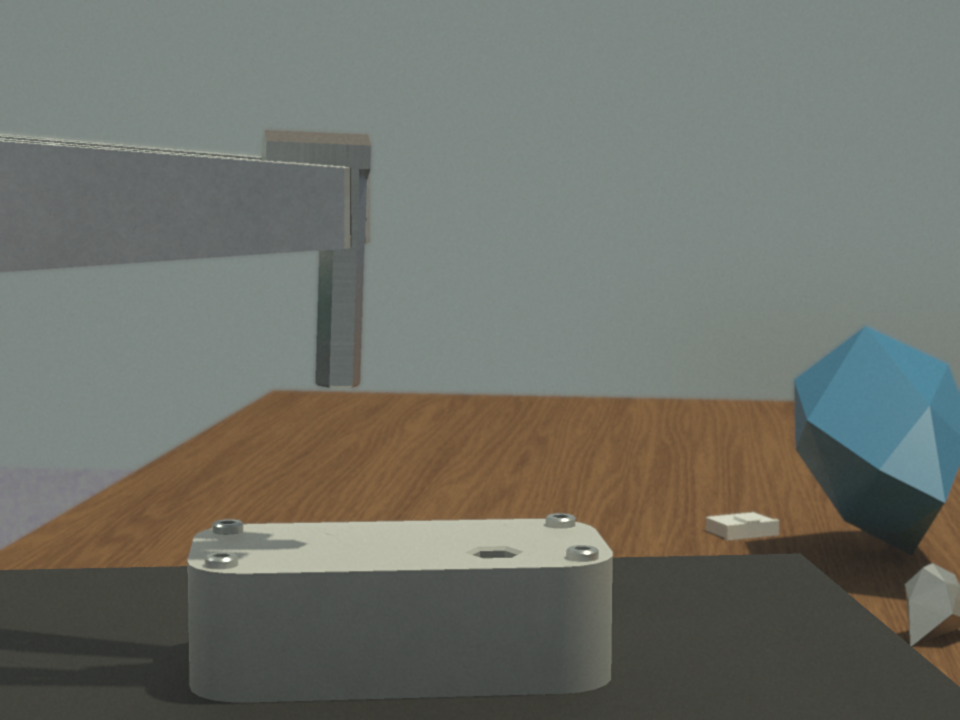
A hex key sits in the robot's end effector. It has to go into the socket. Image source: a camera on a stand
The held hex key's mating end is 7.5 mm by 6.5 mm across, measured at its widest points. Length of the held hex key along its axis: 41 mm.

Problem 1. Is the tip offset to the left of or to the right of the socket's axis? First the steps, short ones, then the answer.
Tip at [337, 386], socket at [494, 552]
Gap along the axis ≈ 26.1 mm
Pushed straight in, it lands at [338, 543]
Its miss has a component of 155.7 px left
Scale that way ≈ 6.13 px/mm
Offset = 155.7 / 6.13 = 25.4 mm
Answer: Left
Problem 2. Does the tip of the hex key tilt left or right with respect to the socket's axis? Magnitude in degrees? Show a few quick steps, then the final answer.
Tip at [337, 386]
30 mm back along its center line: [343, 202]
If it were straight, that would be at [336, 202]
The difference has a component of 6.5 px right
At about 6.21 px/mm, that's 6.5 / 6.21 = 1.0 mm
Its tail end leans asin(1.0 / 30) = 2° that way, so its tip points left
Answer: 2° left
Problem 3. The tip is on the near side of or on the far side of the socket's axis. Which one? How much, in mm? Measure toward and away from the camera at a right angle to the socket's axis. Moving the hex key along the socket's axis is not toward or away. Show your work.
Tip at [337, 386], socket at [494, 552]
Gap along the axis ≈ 26.1 mm
Pushed straight in, it lands at [338, 543]
Its miss has a component of 9.6 px to the far side
Scale that way ≈ 1.41 px/mm
Offset = 9.6 / 1.41 = 6.8 mm
Answer: 6.8 mm to the far side
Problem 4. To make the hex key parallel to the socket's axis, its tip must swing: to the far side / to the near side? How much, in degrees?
2° to the far side
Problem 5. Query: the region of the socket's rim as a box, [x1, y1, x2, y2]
[470, 546, 518, 557]
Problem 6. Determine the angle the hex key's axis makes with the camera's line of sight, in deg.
84
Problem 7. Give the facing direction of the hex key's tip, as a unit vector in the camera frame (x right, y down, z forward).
[-0.04, 1.00, 0.09]
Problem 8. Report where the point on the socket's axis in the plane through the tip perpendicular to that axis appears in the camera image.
[495, 392]
